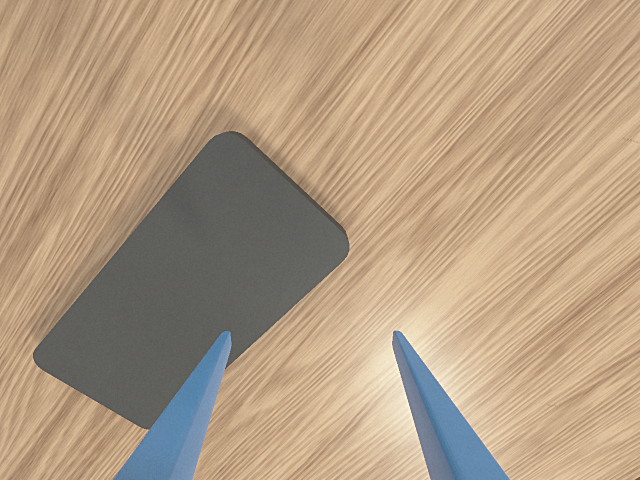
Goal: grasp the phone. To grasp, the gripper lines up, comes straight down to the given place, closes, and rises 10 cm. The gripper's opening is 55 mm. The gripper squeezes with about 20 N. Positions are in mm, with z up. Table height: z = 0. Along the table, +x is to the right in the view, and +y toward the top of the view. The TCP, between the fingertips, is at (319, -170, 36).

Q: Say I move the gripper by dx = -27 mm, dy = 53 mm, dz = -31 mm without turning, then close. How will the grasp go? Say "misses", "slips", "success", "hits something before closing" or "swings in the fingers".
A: slips
